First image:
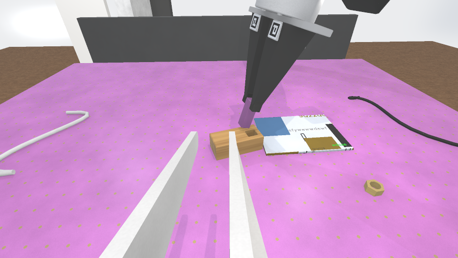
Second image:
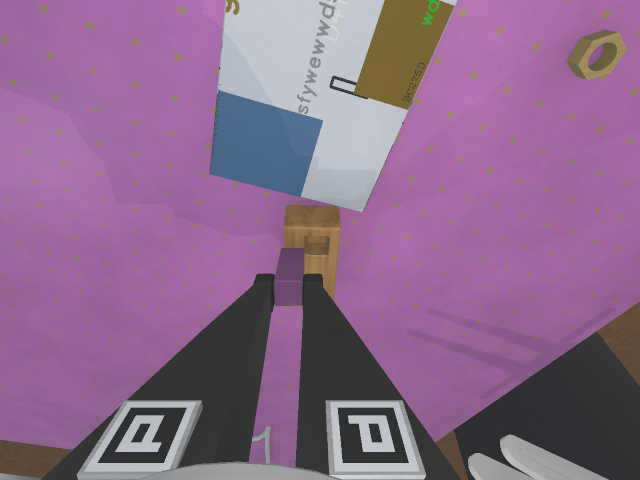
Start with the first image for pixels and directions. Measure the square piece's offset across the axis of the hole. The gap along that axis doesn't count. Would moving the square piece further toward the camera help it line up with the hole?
Yes

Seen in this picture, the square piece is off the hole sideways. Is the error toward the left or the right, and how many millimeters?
Toward the left, 11 mm

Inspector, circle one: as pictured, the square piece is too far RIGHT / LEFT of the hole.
Left

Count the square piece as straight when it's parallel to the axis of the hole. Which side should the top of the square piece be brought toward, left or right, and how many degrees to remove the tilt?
Left, 16°

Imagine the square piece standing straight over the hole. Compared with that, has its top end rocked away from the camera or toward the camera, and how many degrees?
Away from the camera, 6 degrees.

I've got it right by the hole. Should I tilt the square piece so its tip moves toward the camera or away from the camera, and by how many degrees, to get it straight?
Tip away from the camera, 6°

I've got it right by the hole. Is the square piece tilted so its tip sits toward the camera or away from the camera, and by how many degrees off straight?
Tip toward the camera, 6°
